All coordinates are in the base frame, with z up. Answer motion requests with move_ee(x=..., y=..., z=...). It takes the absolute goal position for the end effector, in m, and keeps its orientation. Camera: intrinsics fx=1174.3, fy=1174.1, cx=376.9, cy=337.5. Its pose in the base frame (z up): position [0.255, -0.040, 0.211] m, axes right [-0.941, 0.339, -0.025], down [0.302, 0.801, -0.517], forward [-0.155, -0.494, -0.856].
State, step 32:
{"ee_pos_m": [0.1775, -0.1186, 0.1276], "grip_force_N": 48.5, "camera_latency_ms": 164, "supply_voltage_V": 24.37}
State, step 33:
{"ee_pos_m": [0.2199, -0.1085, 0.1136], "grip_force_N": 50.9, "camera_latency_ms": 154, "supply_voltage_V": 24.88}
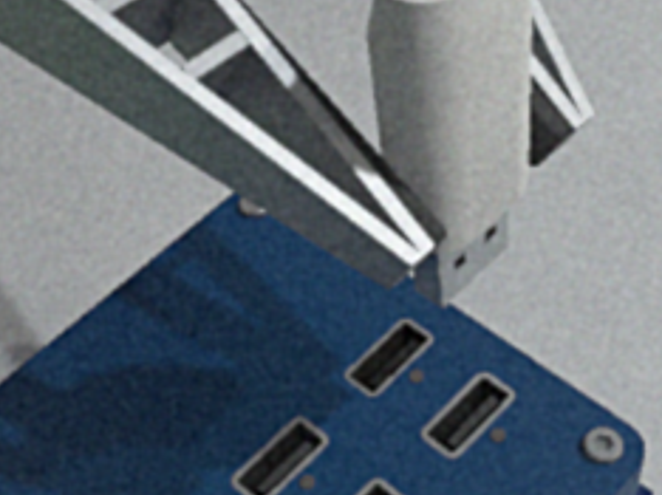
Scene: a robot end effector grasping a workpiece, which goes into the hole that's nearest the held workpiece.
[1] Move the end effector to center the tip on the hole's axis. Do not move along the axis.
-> move_ee(x=0.2199, y=-0.1084, z=0.1136)

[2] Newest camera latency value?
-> 154 ms

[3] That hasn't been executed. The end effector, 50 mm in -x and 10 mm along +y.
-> move_ee(x=0.1699, y=-0.0985, z=0.1136)

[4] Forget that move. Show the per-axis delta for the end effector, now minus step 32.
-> [0.0424, 0.0101, -0.0140]
